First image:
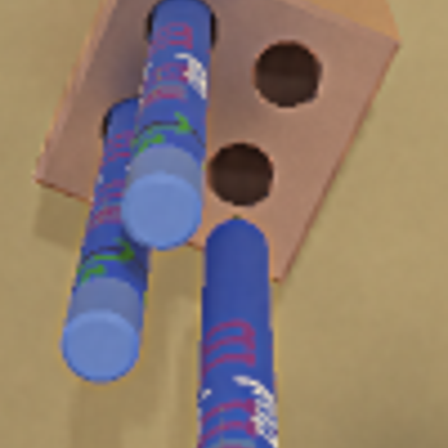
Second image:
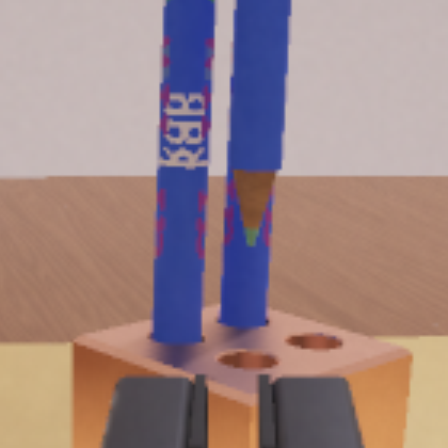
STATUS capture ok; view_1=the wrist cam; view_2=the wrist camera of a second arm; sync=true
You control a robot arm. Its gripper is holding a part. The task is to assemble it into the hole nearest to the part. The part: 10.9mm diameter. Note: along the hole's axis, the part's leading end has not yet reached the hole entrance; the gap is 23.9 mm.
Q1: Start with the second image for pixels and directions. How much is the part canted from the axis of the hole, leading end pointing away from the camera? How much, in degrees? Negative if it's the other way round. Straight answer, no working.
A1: 0.0

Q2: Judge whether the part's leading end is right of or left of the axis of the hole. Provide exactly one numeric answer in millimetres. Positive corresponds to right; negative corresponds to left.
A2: -0.8

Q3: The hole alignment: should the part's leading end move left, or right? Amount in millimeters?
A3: 0.8 mm right
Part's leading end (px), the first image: (236, 217)
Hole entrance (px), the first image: (240, 175)
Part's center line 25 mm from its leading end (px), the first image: (236, 267)
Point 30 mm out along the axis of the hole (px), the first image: (240, 229)
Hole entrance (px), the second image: (248, 359)
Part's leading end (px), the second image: (250, 246)
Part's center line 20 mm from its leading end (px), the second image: (255, 148)
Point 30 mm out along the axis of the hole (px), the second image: (256, 217)
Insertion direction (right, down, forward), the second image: [-0.05, 0.96, 0.27]
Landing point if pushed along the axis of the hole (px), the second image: (244, 358)
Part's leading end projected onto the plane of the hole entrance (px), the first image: (235, 175)
